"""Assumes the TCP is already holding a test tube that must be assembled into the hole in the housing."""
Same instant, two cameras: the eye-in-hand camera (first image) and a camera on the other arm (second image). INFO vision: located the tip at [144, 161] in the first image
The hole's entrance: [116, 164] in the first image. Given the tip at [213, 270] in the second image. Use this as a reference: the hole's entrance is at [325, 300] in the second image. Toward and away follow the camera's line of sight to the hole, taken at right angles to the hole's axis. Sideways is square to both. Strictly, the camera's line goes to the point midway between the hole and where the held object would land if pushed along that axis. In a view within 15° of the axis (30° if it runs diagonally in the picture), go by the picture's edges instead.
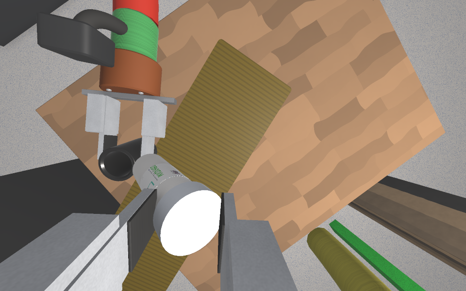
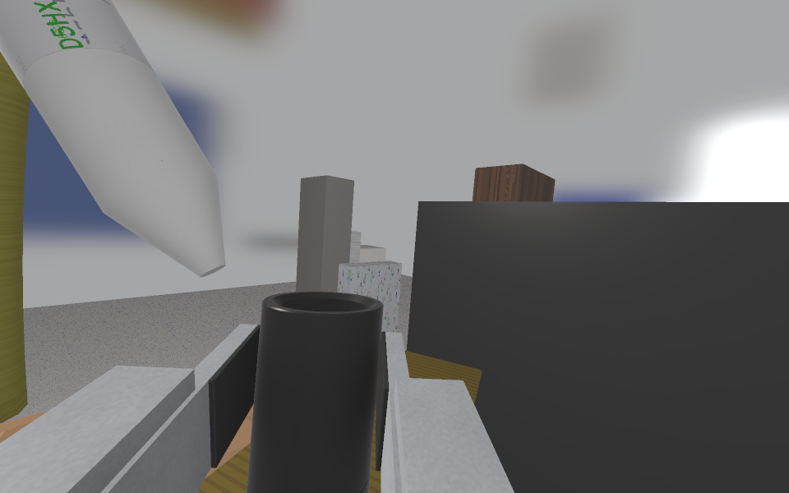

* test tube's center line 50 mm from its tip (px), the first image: [157, 177]
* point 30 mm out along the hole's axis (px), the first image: [96, 175]
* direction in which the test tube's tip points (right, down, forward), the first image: [-0.62, -0.19, 0.76]
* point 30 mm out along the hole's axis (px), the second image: [333, 210]
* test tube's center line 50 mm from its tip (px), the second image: [119, 118]
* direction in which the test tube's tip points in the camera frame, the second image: [0.49, 0.87, 0.06]
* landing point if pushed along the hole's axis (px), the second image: [210, 298]
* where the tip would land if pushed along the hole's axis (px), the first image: [147, 159]
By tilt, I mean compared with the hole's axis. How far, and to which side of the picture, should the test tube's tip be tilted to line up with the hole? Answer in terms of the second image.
33.0° to the left
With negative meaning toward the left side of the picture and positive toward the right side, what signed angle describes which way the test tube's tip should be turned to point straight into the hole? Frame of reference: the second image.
-33.0°
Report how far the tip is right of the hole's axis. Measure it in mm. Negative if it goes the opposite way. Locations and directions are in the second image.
-33.0
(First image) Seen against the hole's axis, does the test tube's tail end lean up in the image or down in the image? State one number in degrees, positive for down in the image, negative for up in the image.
17.5
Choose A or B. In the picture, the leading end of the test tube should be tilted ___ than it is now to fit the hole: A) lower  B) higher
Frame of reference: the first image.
A
